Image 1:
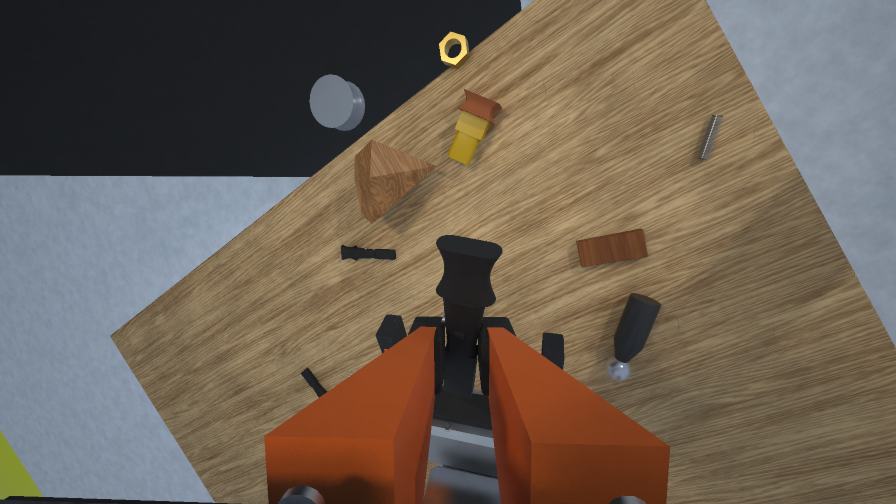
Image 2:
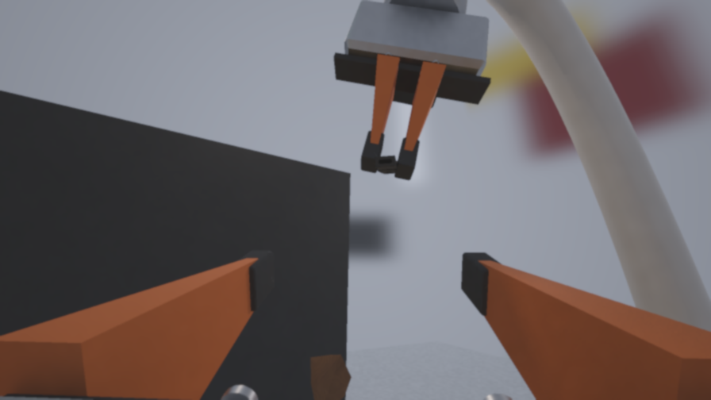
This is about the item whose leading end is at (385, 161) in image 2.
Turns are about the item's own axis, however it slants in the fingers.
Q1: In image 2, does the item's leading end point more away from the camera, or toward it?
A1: toward
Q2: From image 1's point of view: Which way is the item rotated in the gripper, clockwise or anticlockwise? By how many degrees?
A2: 15° clockwise
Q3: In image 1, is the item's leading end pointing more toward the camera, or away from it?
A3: away
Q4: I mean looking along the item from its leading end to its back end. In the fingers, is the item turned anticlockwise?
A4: yes
